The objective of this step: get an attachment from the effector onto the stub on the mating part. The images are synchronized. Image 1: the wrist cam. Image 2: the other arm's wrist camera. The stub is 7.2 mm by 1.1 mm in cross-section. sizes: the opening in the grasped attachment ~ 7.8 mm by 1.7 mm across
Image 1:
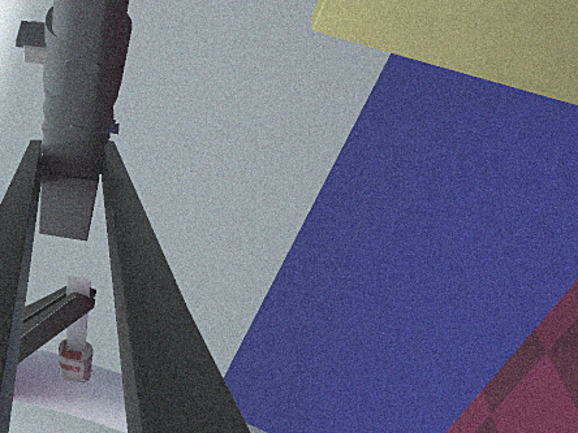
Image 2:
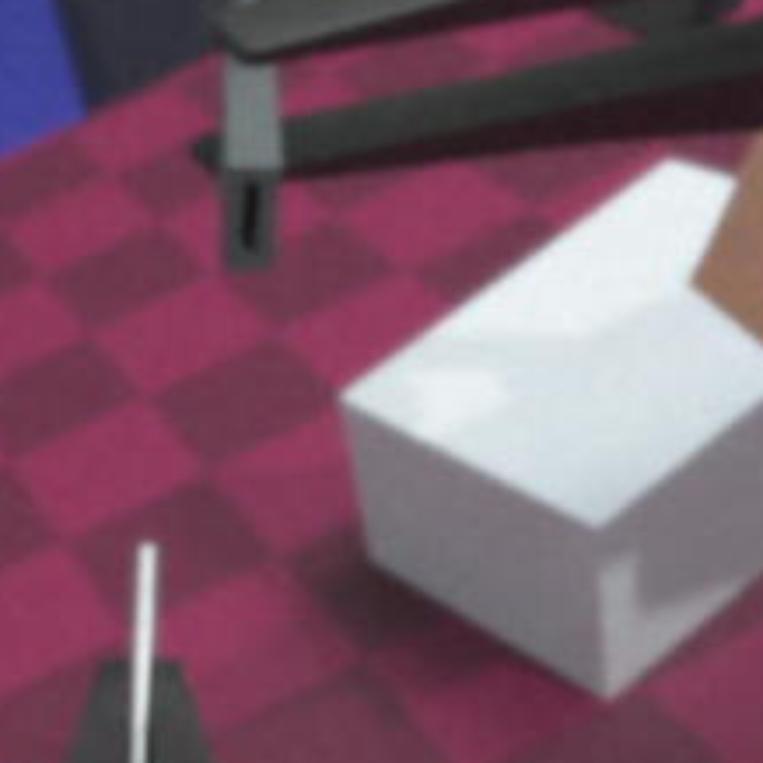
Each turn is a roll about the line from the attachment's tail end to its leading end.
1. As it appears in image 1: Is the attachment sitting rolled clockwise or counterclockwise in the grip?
clockwise

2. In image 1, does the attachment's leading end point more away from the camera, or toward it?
away

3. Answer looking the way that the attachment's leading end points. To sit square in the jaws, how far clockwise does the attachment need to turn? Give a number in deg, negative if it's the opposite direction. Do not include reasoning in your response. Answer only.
-7

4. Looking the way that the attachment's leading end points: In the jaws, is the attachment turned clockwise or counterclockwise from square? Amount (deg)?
7° clockwise
